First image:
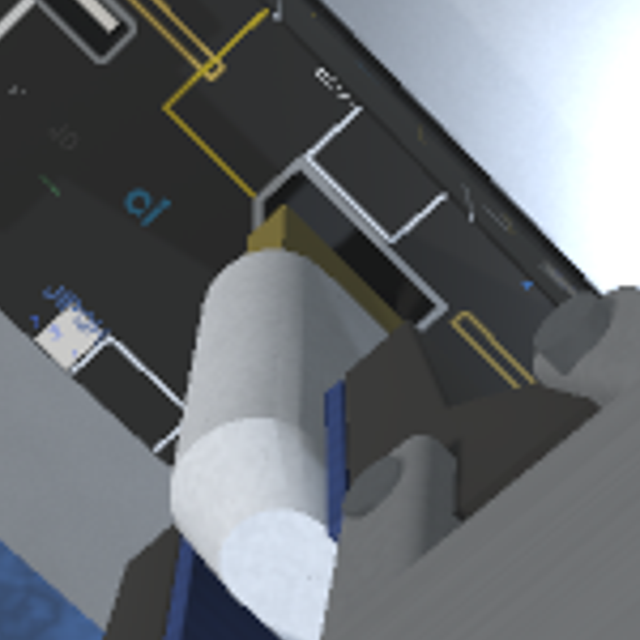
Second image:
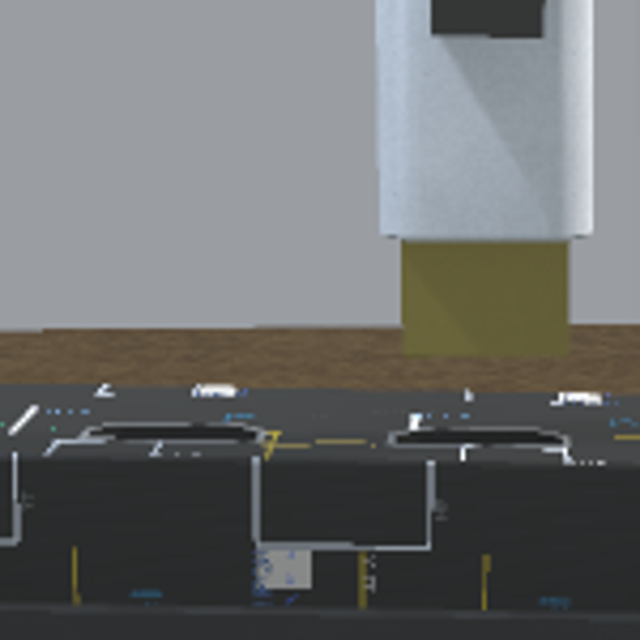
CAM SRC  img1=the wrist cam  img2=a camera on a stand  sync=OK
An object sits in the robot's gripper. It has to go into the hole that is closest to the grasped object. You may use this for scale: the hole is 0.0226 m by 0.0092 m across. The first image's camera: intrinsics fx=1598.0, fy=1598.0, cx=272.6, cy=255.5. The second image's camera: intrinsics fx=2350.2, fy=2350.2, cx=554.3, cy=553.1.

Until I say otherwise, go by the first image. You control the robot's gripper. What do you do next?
Shift the object 1.3 mm right. Then slide it straight in.

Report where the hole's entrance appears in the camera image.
(339, 265)

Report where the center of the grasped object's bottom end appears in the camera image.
(328, 302)

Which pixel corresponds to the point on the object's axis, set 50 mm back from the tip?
(328, 557)

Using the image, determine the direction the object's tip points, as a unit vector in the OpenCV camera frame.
[0.03, -0.36, 0.93]

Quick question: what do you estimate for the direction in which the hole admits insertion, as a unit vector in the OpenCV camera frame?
[0.03, -0.33, 0.94]

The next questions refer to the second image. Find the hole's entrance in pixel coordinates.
(478, 437)

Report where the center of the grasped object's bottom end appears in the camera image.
(486, 352)

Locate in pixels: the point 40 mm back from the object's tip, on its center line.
(484, 48)

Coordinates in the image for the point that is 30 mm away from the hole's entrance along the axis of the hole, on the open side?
(481, 215)

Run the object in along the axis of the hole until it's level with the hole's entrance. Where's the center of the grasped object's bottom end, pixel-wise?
(485, 436)

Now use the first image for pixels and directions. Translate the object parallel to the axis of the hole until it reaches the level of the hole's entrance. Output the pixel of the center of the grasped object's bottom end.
(327, 265)
